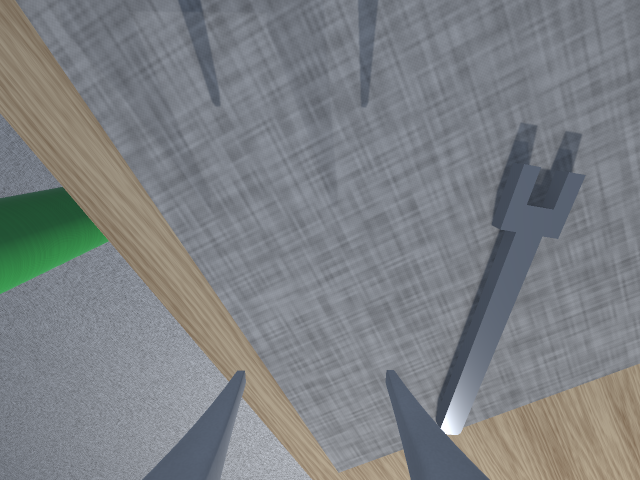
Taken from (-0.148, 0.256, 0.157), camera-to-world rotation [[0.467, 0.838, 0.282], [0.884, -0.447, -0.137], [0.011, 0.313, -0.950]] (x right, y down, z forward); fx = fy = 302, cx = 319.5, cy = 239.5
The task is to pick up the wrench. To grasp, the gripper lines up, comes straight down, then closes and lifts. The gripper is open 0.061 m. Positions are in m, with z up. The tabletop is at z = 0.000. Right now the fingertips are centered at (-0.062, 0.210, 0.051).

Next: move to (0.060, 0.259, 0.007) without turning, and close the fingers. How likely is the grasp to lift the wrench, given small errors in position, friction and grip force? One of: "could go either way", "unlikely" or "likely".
could go either way
